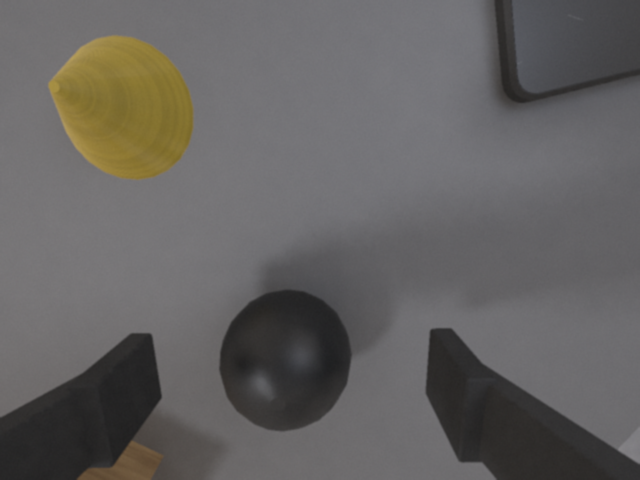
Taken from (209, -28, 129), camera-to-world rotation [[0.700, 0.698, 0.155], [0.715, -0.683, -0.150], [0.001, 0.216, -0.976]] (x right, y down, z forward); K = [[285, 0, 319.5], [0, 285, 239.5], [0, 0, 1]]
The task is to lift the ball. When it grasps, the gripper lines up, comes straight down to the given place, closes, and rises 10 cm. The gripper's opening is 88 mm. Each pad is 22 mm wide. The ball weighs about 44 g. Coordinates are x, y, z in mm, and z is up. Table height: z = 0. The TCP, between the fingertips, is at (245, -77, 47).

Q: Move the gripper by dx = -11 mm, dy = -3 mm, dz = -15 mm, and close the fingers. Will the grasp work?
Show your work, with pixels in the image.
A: Open fingertips: (152, 326) and (386, 322)
Their height above the table: 31 mm
Way in: clear.
The fingers overlap it by 20 mm from their tips.
Width at the pads: 48 mm
Once gripped, the pads press on it about 15° from head-on.
Weight: about 44 g
Center of mass: (287, 354), 15 mm horizontally from the middle of where it's gripped
The pads can hold that.
Answer: Yes.
